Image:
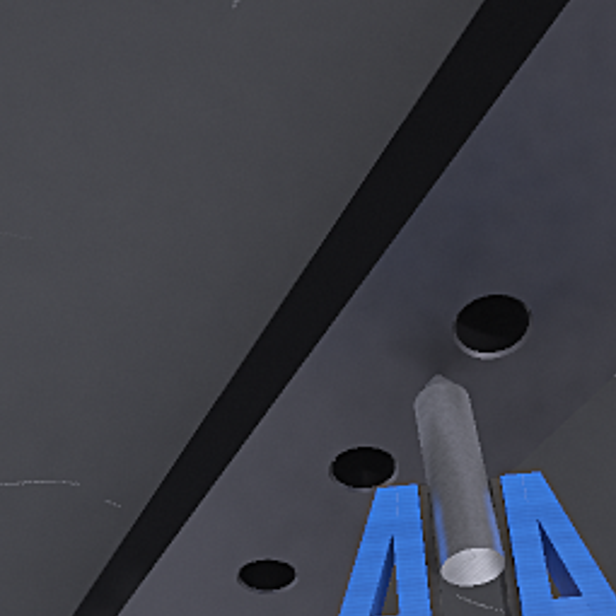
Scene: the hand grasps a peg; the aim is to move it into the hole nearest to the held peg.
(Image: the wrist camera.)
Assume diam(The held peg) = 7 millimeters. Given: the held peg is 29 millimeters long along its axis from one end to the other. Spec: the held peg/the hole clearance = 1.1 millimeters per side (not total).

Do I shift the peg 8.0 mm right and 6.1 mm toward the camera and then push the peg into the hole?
Yes. It's already straight, so go ahead.
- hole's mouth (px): (492, 327)
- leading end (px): (437, 380)
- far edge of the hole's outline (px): (496, 354)
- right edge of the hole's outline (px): (529, 320)
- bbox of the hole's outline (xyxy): [455, 297, 529, 355]
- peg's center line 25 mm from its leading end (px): (467, 535)
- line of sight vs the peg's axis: 44°
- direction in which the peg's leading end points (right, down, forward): [-0.13, -0.76, 0.64]
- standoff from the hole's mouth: 1.1 mm
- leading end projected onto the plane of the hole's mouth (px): (436, 374)
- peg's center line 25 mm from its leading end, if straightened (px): (459, 536)
